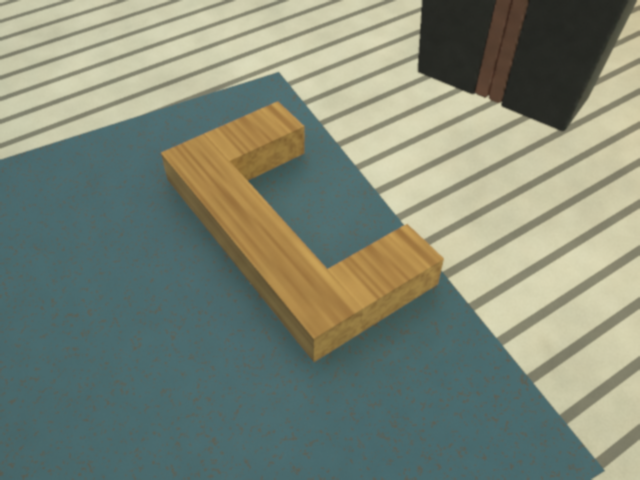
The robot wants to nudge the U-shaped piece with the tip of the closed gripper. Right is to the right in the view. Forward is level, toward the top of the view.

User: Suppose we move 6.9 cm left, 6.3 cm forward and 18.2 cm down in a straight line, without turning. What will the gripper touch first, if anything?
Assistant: Nothing
